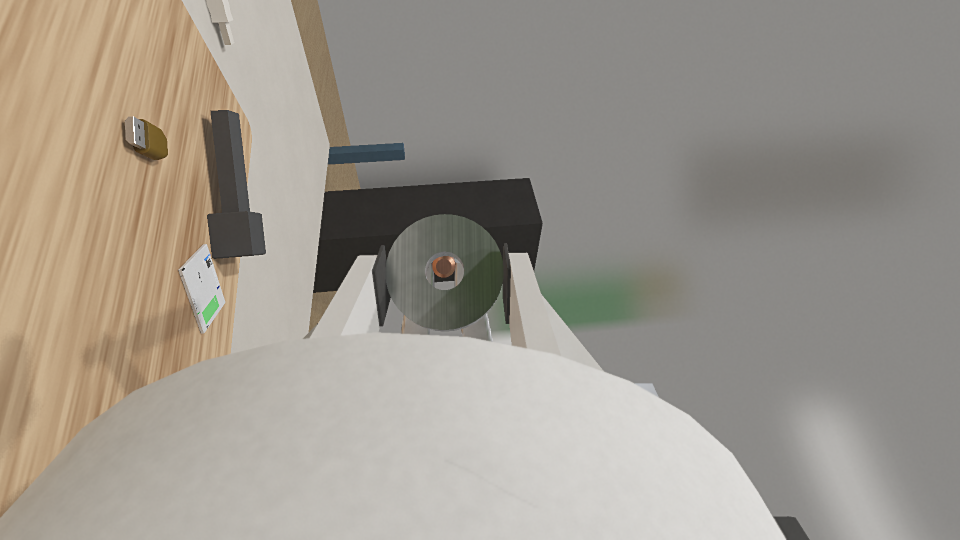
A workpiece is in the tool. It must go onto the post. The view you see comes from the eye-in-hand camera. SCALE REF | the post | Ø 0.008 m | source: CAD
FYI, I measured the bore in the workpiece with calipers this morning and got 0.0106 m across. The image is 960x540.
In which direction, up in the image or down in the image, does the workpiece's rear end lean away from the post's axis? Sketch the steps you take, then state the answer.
Leading end at [445, 274]
10 mm back along its center line: [443, 266]
If it were straight, that would be at [445, 279]
The difference has a component of 12.2 px up in the image
At about 3.81 px/mm, that's 12.2 / 3.81 = 3.2 mm
Its rear end leans asin(3.2 / 10) = 19° that way, so its leading end points down in the image
Answer: Up
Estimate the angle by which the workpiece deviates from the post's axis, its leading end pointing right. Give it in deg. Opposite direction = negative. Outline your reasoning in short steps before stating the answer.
Leading end at [445, 274]
10 mm back along its center line: [443, 266]
If it were straight, that would be at [445, 279]
The difference has a component of 2.2 px left
At about 3.85 px/mm, that's 2.2 / 3.85 = 0.6 mm
Its rear end leans asin(0.6 / 10) = 3° that way, so its leading end points right
Answer: 3
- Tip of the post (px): [443, 266]
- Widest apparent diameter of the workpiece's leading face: 114 px
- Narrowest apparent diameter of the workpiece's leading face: 111 px
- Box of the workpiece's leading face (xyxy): [389, 220, 502, 331]
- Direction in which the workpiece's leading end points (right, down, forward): [-0.01, 0.21, 0.98]
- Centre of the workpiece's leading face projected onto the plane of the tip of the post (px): [445, 263]
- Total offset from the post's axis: 1.3 mm
